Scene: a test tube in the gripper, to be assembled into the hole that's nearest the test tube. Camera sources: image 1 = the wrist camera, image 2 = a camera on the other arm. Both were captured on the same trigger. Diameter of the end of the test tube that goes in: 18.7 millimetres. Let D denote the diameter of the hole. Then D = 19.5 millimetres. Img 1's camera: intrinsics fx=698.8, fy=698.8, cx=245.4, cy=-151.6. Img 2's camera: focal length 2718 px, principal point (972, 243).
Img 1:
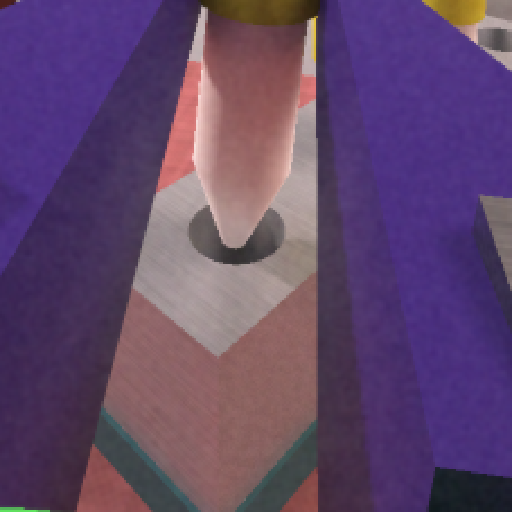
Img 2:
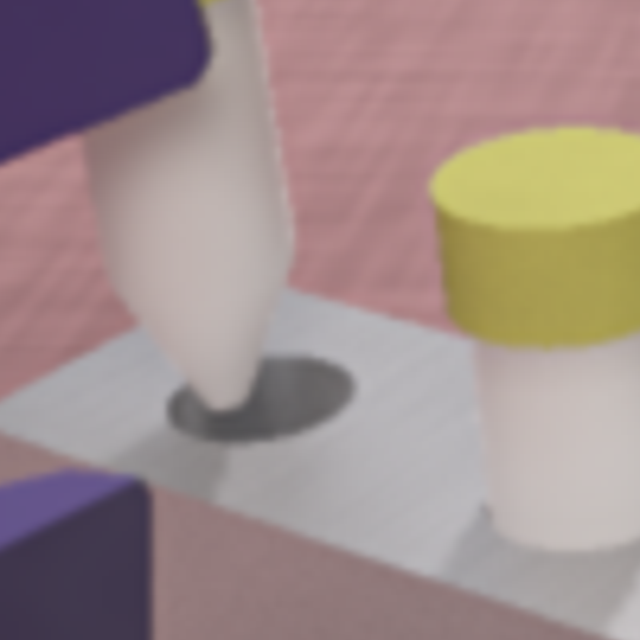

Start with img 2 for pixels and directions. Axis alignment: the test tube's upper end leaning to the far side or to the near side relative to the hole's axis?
Near side

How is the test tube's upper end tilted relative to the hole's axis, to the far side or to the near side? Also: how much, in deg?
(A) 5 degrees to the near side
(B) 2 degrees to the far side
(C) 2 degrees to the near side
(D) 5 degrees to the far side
A

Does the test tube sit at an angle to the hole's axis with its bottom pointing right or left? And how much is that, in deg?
1 degree right

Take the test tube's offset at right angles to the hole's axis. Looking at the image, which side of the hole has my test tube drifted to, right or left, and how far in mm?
Left, 3.6 mm

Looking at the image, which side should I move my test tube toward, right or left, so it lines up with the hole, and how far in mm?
Right, 3.6 mm
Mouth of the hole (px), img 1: (237, 229)
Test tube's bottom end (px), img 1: (233, 240)
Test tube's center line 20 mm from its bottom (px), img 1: (243, 145)
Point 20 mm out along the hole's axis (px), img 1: (237, 135)
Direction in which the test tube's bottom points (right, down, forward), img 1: [-0.10, 0.98, 0.15]
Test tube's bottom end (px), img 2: (226, 396)
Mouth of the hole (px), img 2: (261, 397)
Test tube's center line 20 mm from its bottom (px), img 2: (196, 230)
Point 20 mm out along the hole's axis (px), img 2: (236, 223)
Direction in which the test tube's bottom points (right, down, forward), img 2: [0.01, 0.86, 0.51]
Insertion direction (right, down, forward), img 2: [0.02, 0.90, 0.43]
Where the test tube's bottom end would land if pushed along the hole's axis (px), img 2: (226, 399)
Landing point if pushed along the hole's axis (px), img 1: (233, 241)
